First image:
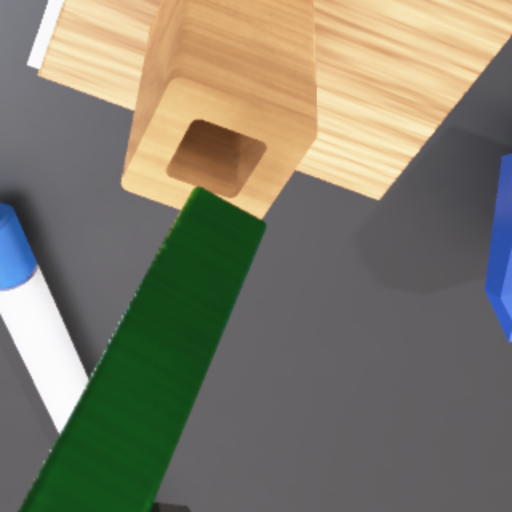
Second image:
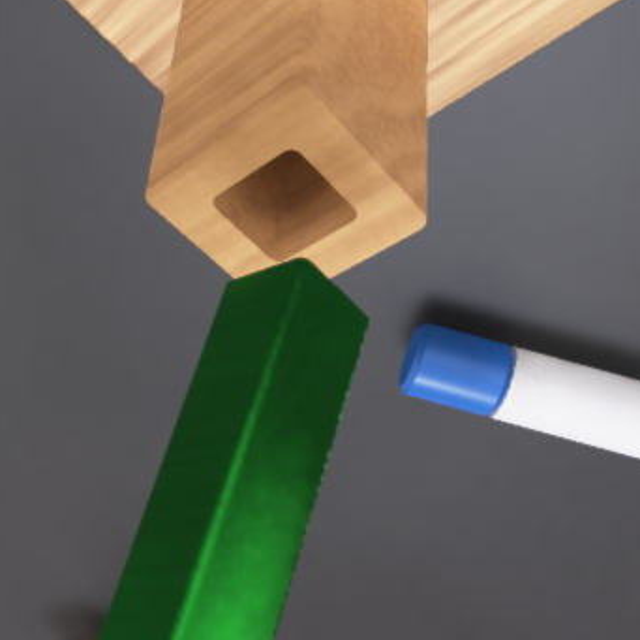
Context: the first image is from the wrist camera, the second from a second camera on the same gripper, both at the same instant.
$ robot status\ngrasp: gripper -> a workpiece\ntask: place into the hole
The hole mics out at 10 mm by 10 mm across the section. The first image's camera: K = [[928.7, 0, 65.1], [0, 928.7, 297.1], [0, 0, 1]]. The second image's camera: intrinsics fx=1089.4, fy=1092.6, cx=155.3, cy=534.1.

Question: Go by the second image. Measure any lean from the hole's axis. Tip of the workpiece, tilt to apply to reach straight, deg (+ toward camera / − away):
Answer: -9°

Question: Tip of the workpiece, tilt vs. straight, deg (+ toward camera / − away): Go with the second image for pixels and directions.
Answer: 9°

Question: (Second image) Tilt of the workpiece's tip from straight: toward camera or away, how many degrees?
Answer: Toward, 9°

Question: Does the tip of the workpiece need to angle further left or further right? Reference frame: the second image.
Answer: Further left

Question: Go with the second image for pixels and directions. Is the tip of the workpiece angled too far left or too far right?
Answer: Too far right

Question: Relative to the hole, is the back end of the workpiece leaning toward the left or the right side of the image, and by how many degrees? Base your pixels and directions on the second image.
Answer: Toward the left side, 11 degrees

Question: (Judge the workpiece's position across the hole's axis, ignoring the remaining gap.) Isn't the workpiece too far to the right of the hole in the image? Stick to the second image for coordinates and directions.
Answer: Yes

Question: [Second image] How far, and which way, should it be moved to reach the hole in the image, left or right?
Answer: 1.9 mm left
